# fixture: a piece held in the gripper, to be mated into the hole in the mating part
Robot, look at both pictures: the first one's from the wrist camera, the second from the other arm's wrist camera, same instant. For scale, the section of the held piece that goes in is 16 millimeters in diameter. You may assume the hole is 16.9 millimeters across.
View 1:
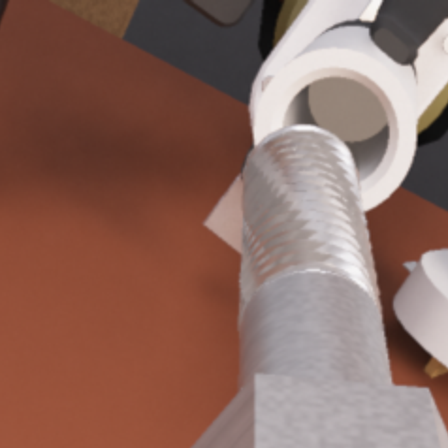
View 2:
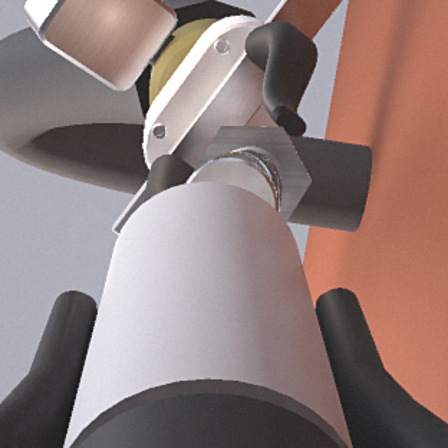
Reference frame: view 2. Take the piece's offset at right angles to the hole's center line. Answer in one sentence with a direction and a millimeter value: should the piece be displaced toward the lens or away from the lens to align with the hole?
It should be displaced 0.8 mm away from the lens.
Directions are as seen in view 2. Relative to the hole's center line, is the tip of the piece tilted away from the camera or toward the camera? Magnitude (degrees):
14.2° toward
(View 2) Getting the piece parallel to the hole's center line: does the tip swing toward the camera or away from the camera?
Away
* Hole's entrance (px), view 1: [334, 135]
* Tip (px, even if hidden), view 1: [300, 178]
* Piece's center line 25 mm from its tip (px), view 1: [306, 267]
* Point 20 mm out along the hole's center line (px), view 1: [324, 158]
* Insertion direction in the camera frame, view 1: [0.08, -0.44, 0.90]
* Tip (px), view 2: [228, 207]
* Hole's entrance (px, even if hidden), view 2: [206, 271]
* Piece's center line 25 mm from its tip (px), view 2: [239, 194]
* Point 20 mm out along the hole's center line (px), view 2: [205, 219]
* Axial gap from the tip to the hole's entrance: 22.8 mm
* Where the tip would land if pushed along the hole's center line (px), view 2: [233, 264]
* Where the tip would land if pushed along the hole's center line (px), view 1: [315, 149]
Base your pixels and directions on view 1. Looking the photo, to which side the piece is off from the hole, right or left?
Left
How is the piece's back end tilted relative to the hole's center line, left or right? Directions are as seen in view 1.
Right
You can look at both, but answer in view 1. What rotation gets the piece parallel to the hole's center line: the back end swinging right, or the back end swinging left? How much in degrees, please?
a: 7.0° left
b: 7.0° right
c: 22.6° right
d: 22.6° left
a
